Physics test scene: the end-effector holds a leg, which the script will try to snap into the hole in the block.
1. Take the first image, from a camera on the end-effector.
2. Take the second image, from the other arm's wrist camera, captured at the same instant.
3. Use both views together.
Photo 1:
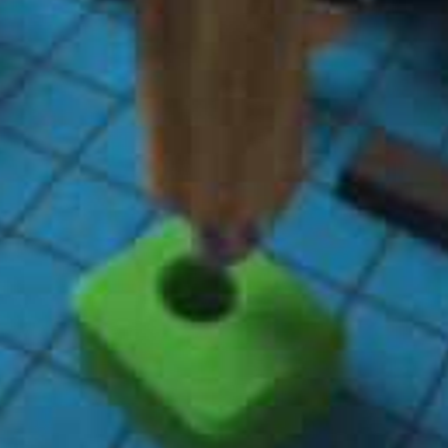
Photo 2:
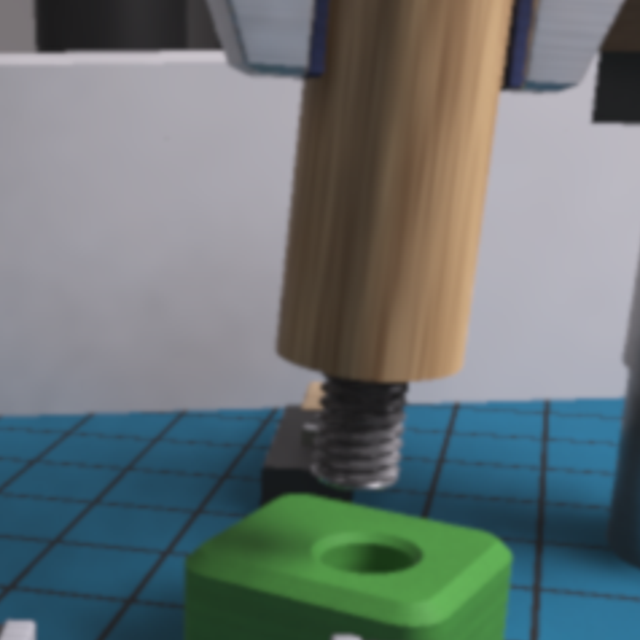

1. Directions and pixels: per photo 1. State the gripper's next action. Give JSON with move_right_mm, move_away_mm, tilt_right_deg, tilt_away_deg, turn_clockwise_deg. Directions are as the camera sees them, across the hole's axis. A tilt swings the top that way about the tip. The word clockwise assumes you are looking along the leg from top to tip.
{"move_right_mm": -2.2, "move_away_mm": -0.6, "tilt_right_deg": 3, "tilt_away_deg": -2, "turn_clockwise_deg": 0}
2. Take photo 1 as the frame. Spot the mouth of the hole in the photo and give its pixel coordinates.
(202, 288)
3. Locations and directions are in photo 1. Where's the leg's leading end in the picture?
(222, 241)
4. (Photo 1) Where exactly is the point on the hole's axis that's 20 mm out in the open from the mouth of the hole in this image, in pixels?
(209, 192)
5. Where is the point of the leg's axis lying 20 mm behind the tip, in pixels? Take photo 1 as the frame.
(222, 130)
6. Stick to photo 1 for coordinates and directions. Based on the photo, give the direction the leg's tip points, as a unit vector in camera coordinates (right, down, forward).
[0.00, 0.59, 0.80]
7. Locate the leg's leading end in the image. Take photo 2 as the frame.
(353, 476)
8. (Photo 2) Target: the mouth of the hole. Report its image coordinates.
(366, 552)
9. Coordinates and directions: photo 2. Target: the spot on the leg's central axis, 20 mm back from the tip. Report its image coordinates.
(374, 301)
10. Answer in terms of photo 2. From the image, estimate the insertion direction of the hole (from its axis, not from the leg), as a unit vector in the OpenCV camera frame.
[0.01, 0.92, 0.40]
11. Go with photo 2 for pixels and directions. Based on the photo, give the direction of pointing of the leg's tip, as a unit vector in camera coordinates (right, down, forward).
[-0.05, 0.91, 0.42]
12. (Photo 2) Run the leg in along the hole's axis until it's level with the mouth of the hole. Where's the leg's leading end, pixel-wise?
(350, 555)
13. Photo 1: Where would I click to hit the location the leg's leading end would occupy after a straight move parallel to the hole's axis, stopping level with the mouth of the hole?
(218, 286)
